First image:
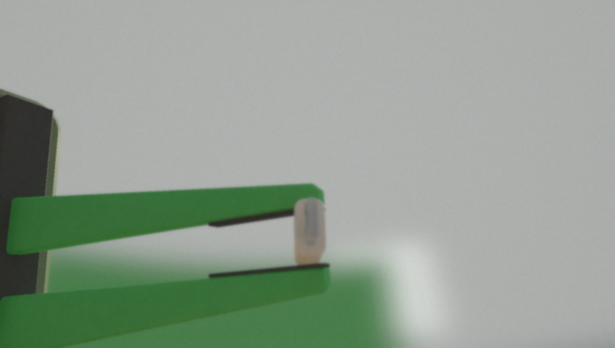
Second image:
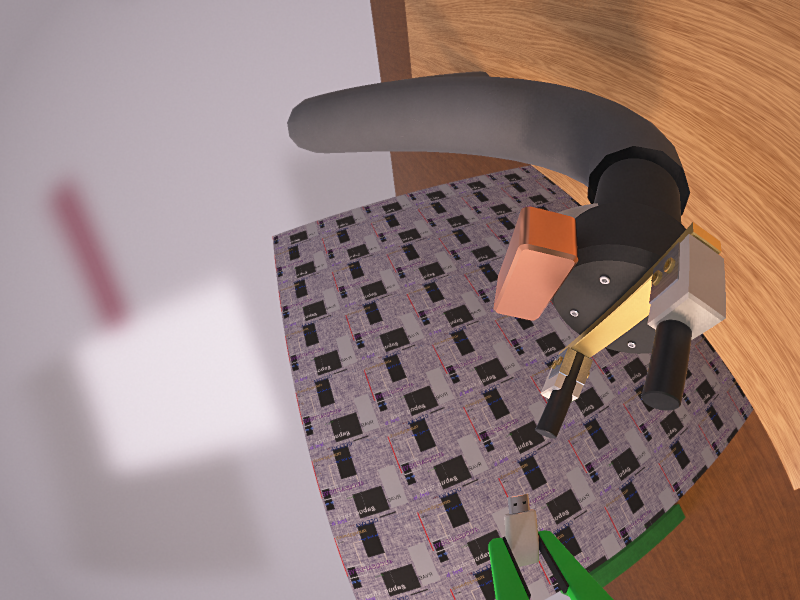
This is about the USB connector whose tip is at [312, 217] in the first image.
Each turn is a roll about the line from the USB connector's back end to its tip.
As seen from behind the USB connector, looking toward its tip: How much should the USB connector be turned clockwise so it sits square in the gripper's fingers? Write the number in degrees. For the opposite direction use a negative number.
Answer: 2
